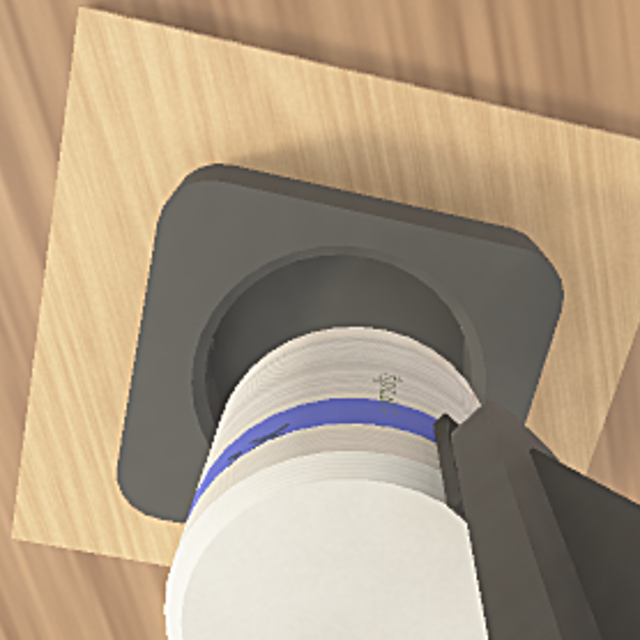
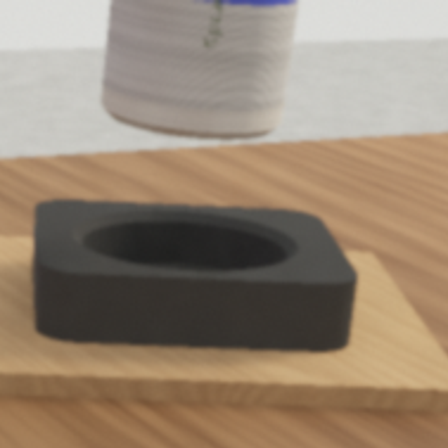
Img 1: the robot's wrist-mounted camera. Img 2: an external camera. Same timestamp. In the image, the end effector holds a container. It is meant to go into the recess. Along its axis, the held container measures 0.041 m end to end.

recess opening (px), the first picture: (339, 388)
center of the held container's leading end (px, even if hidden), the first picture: (353, 449)
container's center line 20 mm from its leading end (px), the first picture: (352, 522)
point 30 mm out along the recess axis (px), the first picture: (341, 475)
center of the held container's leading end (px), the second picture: (189, 121)
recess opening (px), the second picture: (185, 238)
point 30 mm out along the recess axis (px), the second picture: (197, 97)
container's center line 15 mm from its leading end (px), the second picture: (198, 46)
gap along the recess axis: 25.5 mm
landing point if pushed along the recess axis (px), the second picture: (179, 241)
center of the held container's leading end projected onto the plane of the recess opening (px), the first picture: (349, 379)
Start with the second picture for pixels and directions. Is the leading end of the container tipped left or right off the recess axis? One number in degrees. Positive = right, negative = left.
-2
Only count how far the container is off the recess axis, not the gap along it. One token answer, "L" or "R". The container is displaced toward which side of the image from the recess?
L
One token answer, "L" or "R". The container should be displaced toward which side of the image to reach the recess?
R
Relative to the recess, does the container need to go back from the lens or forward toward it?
Back from the lens, 2.1 mm.
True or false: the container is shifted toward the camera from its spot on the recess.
True
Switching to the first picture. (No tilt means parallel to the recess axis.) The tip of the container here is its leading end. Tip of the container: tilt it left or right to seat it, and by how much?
Left by 2°
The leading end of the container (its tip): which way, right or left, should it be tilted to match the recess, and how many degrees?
Left, 2°
